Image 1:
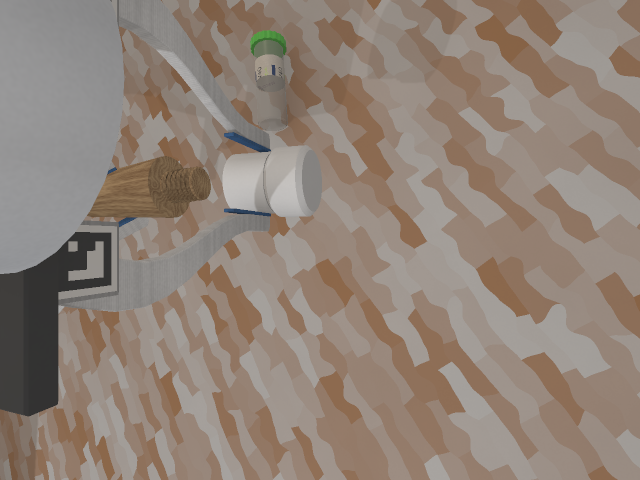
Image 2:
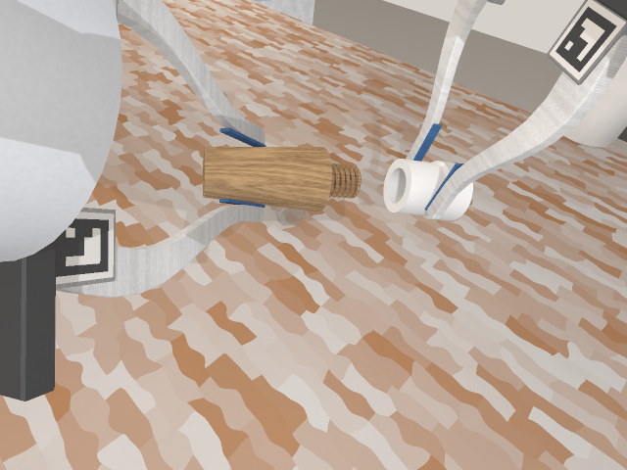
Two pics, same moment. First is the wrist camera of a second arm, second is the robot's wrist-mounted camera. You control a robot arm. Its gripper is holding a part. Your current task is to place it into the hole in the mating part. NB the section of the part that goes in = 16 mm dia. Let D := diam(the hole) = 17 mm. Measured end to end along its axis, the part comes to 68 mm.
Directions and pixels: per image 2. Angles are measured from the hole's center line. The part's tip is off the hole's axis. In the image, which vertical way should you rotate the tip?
Down

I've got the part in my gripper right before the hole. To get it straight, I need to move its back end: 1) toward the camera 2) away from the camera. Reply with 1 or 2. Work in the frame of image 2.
2

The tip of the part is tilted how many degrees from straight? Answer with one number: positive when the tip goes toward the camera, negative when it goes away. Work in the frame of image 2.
-2°

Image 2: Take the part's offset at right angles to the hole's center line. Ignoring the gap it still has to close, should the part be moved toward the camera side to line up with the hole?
Yes

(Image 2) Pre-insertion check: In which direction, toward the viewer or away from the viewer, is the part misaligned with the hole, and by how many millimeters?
Away from the viewer, 2.7 mm
